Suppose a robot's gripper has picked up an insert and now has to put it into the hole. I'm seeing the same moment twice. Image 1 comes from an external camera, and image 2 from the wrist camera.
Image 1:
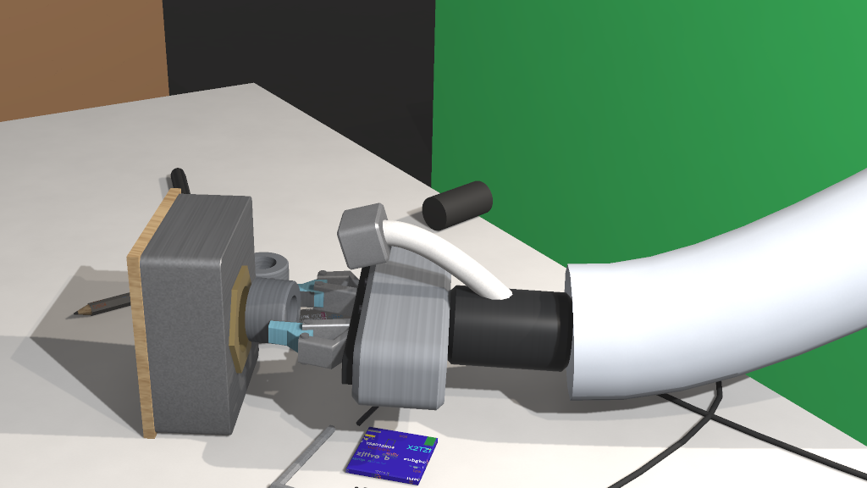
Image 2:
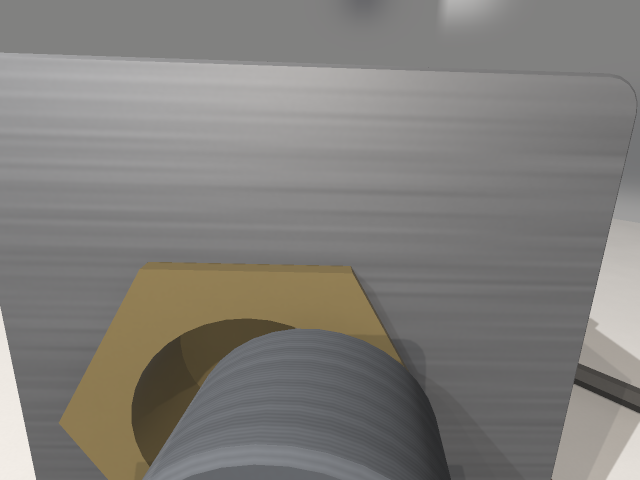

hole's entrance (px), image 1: (244, 319)
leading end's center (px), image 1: (254, 309)
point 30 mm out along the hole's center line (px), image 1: (298, 321)
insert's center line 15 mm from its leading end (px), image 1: (280, 311)
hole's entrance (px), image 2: (250, 424)
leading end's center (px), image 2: (313, 439)
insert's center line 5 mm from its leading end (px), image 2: (308, 466)
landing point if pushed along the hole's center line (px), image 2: (313, 419)
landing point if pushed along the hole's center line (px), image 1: (247, 309)
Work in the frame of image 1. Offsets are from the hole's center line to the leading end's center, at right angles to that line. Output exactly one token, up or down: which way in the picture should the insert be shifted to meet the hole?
down
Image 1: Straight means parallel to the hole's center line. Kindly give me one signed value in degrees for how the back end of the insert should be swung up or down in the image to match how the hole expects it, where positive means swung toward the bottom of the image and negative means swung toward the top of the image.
-4°
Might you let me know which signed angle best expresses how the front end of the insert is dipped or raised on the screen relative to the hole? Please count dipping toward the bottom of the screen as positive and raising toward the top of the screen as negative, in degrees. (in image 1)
-4°
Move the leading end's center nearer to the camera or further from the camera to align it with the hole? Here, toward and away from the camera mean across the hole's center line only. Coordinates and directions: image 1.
nearer
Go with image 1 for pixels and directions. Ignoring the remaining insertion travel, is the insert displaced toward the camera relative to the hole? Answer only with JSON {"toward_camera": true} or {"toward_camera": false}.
{"toward_camera": false}
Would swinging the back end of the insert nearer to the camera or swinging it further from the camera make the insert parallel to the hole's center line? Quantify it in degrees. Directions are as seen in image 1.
6° further
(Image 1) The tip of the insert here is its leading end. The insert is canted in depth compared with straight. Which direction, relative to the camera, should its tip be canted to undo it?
Toward the camera
